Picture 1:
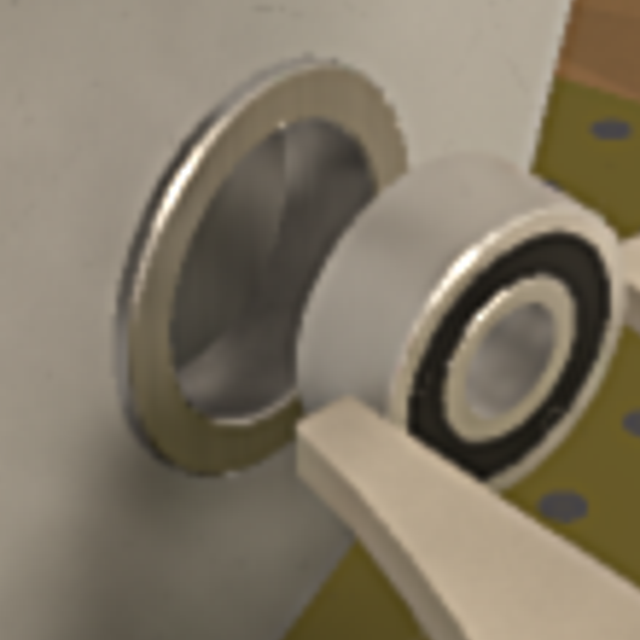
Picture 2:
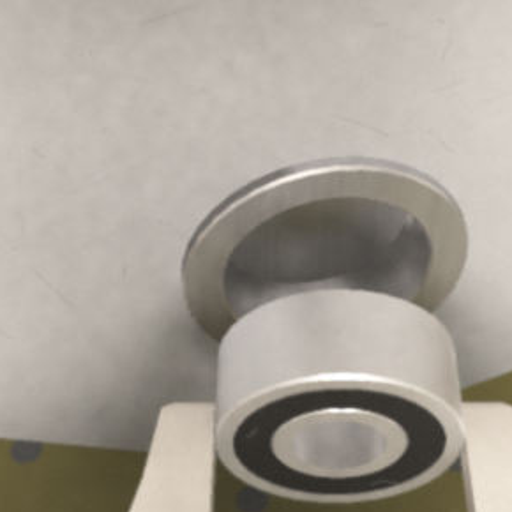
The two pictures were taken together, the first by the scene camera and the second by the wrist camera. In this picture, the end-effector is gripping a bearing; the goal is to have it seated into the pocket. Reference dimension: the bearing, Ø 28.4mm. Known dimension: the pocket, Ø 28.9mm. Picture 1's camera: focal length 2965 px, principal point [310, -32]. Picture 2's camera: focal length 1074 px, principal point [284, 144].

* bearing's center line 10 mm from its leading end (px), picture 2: [338, 435]
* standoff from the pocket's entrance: 18.7 mm
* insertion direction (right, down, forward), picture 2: [-0.16, -0.66, 0.73]
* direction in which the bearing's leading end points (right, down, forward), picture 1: [-0.66, -0.38, 0.65]
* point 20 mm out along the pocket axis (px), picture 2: [359, 396]
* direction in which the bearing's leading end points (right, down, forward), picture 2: [0.00, -0.71, 0.70]
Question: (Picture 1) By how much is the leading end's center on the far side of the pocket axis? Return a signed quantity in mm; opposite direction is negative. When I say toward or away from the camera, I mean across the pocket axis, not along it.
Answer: -6.1
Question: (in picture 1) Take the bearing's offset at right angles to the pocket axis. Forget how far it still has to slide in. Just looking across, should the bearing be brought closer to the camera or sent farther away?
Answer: farther away
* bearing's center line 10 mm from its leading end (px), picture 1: [501, 353]
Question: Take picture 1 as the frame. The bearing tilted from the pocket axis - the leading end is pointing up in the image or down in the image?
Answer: up
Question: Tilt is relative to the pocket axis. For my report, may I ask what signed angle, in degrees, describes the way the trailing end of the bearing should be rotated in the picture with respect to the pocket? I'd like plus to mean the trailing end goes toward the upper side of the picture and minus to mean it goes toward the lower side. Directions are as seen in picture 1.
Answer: +8.6°
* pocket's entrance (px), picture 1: [278, 272]
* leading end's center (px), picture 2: [336, 360]
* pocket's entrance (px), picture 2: [328, 274]
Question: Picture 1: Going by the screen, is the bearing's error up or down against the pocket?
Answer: The error is up on the screen.
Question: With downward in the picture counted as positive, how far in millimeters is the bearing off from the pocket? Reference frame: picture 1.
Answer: -2.7 mm
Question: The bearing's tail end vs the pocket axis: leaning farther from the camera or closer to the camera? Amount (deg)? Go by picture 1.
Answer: closer, 4.8°
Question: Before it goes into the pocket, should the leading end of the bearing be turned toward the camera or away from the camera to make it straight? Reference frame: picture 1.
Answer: toward
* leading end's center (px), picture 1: [420, 300]
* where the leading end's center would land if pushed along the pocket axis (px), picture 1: [255, 230]
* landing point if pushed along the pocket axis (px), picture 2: [308, 247]
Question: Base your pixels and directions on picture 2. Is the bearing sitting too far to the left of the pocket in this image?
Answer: Yes
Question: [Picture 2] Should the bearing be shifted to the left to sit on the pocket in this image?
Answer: No
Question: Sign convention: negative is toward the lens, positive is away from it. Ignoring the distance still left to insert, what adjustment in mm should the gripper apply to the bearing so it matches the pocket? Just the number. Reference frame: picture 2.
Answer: 6.5
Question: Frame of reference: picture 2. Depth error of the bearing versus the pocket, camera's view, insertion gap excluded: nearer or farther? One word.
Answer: nearer
